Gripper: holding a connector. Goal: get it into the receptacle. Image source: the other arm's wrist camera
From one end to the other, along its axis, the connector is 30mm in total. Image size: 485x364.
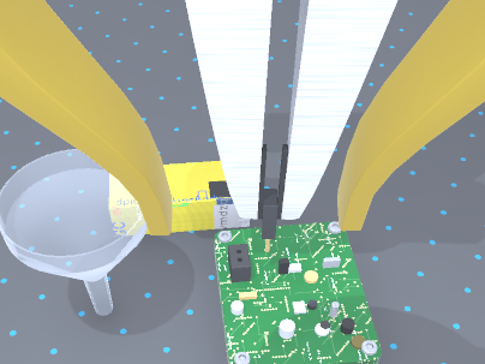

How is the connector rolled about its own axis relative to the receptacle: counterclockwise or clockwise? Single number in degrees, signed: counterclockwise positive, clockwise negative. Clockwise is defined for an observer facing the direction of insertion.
-8
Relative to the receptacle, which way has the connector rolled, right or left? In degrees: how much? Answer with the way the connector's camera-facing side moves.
8 deg left
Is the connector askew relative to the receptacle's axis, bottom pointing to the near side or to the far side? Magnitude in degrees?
4 deg to the near side
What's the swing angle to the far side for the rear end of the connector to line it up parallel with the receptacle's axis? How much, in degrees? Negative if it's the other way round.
-4
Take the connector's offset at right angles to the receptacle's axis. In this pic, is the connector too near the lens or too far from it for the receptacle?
Too far
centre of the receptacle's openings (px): [239, 255]
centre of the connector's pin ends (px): [267, 246]
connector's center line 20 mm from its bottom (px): [269, 214]
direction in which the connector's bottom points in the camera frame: [0.03, 0.62, 0.78]
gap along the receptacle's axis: 1.9 mm
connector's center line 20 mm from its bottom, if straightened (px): [270, 217]
